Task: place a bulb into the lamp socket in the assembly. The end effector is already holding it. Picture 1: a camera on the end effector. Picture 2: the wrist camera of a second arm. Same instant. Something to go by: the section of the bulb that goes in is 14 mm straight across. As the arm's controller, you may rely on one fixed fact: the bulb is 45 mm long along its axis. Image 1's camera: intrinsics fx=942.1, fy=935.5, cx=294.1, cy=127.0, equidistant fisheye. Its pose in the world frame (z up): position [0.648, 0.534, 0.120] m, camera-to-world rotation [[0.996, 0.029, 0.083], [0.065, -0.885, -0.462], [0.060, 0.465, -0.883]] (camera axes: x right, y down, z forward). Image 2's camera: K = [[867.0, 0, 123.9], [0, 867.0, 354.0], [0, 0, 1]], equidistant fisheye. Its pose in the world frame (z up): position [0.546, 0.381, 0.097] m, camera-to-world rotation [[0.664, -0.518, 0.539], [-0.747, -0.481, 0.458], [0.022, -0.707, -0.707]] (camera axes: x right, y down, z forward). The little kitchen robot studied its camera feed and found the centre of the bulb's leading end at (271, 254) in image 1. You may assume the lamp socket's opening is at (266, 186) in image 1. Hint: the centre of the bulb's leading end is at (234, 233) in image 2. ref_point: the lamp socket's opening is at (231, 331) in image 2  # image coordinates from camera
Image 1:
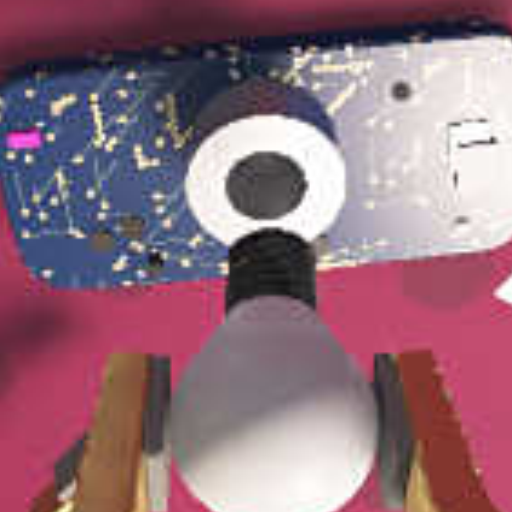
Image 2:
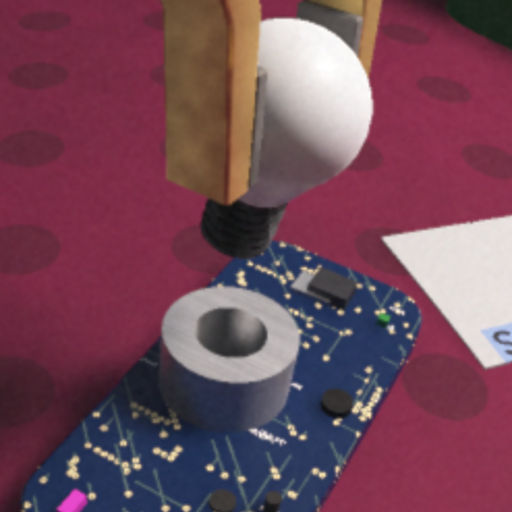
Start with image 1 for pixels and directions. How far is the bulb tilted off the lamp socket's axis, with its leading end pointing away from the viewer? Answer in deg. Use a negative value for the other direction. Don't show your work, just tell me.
-13
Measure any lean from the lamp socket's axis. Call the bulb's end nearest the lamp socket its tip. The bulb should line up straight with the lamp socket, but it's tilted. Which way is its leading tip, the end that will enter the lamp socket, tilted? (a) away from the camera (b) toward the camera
b
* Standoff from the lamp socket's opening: 24.0 mm
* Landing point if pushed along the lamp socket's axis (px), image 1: (266, 176)
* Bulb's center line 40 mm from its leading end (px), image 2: (302, 60)
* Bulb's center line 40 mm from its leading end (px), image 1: (273, 484)
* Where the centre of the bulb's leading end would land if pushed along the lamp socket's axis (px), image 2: (222, 327)
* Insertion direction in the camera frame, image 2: [-0.02, 0.71, 0.71]
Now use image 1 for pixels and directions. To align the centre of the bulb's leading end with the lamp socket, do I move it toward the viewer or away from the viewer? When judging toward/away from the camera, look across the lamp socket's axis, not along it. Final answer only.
Away
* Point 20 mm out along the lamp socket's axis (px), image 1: (270, 251)
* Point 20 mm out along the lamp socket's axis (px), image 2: (242, 254)
